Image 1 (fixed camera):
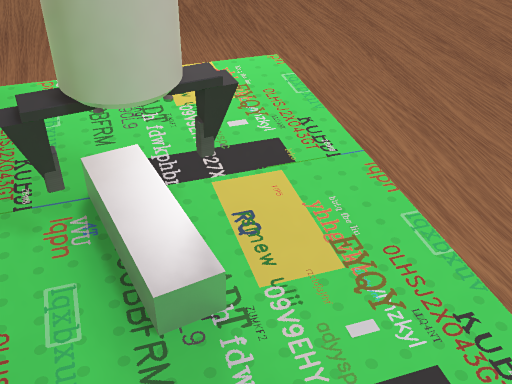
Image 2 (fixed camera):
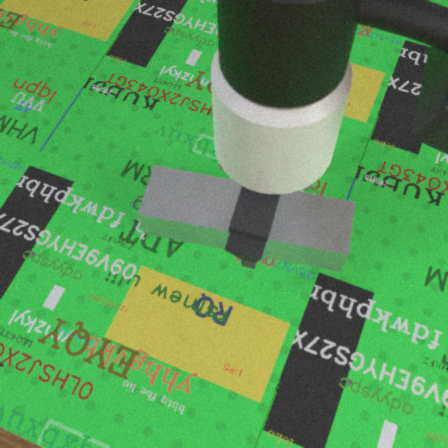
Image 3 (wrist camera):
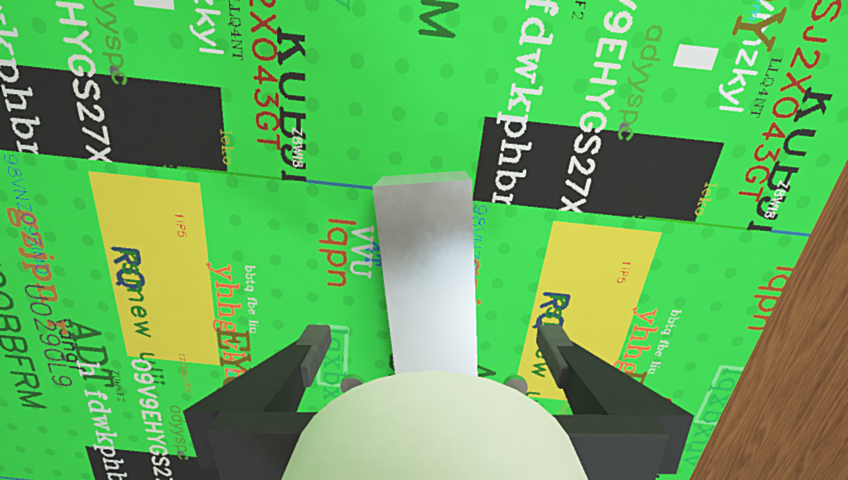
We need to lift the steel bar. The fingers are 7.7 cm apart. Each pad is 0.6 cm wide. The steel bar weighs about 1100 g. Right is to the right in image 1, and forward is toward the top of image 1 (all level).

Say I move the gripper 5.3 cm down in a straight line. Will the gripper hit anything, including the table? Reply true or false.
true
